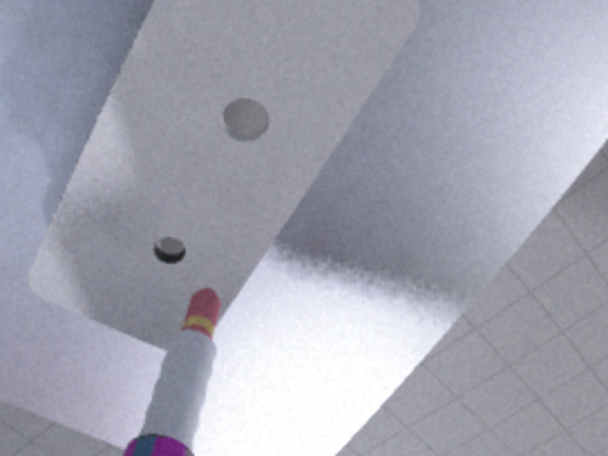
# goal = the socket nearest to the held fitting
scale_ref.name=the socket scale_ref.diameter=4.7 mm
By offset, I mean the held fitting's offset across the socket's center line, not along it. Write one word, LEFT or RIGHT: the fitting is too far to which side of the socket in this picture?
RIGHT
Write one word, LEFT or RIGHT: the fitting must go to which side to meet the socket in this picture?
LEFT
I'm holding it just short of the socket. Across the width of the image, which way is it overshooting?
To the right.
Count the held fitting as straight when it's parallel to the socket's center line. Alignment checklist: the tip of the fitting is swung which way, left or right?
right
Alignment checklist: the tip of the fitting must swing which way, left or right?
left
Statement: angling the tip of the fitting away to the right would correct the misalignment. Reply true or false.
false
